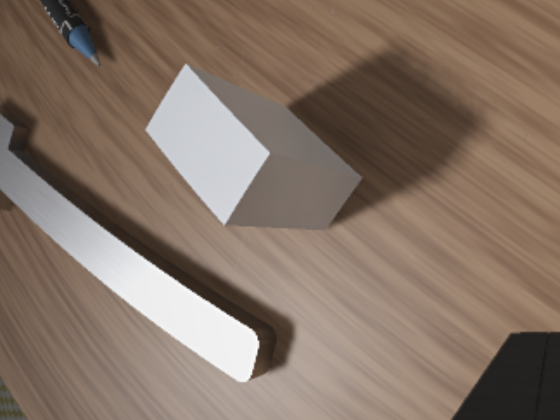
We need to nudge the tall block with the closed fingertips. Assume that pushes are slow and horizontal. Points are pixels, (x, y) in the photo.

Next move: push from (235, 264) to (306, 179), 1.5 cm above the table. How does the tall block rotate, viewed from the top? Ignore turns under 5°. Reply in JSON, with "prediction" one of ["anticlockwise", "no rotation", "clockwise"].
{"prediction": "anticlockwise"}
